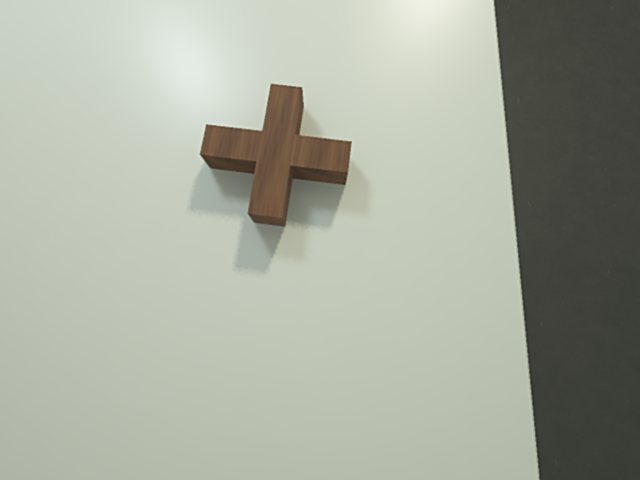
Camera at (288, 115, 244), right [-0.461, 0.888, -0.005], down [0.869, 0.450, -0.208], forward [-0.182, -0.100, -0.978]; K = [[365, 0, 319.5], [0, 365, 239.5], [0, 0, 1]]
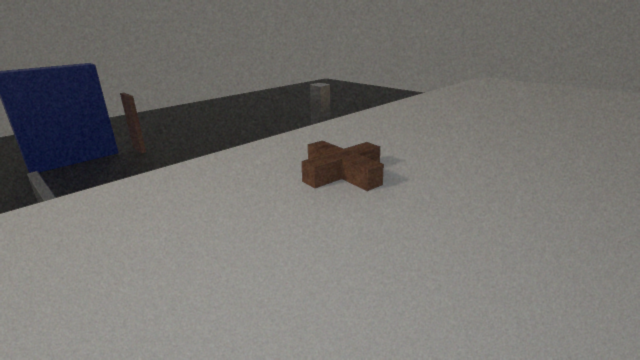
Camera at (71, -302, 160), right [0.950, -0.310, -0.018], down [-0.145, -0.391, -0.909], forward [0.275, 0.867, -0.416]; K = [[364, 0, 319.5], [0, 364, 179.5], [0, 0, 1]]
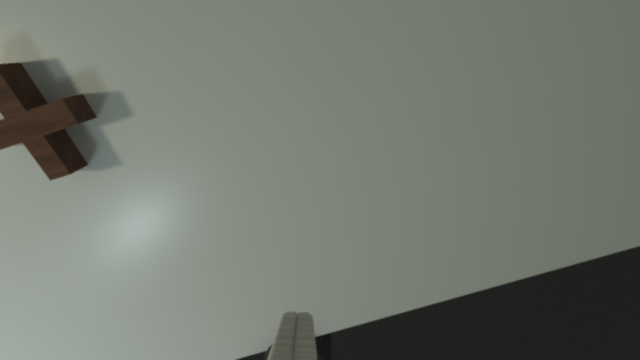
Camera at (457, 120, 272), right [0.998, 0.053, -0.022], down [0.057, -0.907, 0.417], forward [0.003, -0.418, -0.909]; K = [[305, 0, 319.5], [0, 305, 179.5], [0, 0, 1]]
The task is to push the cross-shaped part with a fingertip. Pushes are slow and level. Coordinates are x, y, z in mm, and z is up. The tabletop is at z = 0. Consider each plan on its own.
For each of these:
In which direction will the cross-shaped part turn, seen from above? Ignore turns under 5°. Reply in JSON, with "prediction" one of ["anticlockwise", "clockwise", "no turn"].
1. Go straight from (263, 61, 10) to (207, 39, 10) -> {"prediction": "no turn"}
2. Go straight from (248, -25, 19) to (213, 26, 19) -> {"prediction": "no turn"}
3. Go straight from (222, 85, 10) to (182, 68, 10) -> {"prediction": "anticlockwise"}
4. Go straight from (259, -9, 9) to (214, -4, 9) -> {"prediction": "clockwise"}
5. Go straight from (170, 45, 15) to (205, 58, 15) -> {"prediction": "clockwise"}
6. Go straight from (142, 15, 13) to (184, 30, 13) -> {"prediction": "no turn"}
